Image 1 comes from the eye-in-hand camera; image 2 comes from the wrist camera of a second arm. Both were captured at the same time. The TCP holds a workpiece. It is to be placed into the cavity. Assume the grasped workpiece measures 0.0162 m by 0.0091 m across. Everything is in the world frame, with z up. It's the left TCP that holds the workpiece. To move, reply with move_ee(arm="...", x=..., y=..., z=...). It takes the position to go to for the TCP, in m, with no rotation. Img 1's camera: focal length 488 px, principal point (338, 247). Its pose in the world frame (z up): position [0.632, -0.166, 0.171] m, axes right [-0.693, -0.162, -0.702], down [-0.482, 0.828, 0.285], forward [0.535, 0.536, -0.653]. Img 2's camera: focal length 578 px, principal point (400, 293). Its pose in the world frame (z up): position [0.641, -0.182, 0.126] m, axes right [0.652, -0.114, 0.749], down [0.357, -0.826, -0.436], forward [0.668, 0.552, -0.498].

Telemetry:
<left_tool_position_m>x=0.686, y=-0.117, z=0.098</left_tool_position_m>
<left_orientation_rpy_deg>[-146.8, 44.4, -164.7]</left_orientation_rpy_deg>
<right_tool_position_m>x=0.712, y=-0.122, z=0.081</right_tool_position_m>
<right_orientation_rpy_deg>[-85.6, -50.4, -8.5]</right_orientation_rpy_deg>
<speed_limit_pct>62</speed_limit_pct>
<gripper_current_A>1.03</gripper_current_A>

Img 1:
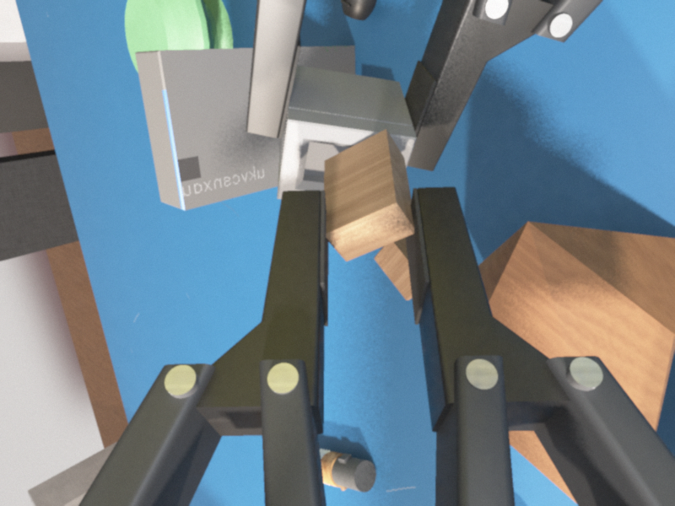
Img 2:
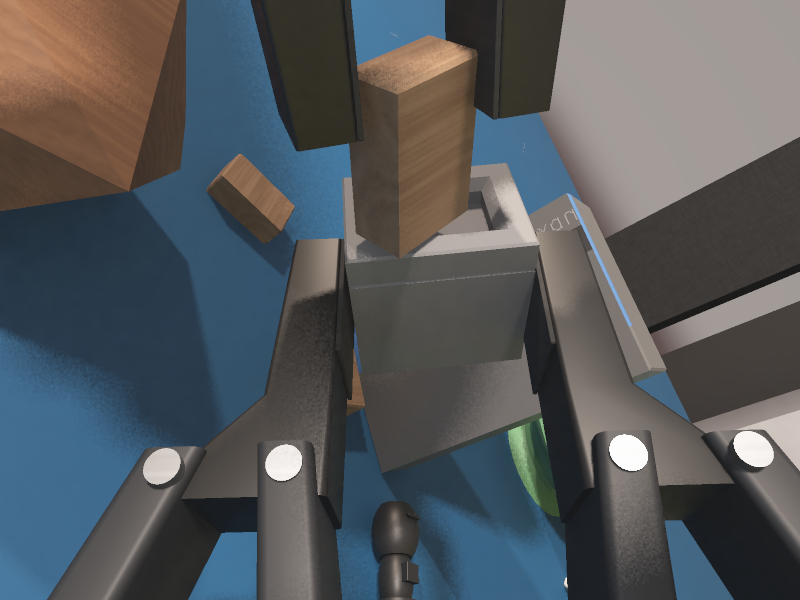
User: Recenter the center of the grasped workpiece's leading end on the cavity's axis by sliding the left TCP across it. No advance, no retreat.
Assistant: move_ee(arm="left", x=0.689, y=-0.112, z=0.100)
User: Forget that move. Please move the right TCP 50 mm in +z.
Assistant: move_ee(arm="right", x=0.712, y=-0.122, z=0.131)
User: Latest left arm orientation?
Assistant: [-146.8, 44.4, -164.7]
